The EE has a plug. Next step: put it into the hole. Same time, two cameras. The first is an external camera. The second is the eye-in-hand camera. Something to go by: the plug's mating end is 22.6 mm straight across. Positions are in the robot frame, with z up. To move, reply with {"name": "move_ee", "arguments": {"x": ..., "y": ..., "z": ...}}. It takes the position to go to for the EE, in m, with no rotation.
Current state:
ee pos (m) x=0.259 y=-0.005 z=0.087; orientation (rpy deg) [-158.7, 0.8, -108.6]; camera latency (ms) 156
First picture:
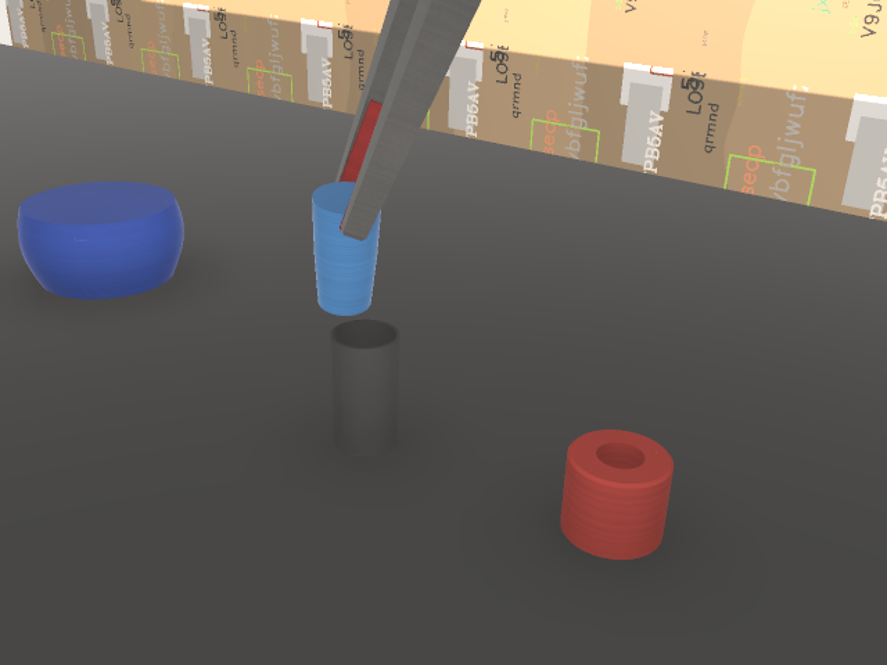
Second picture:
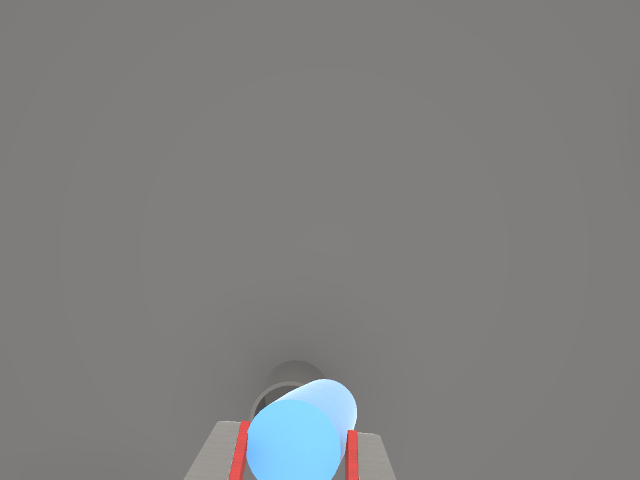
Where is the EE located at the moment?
x=0.259 y=-0.005 z=0.087
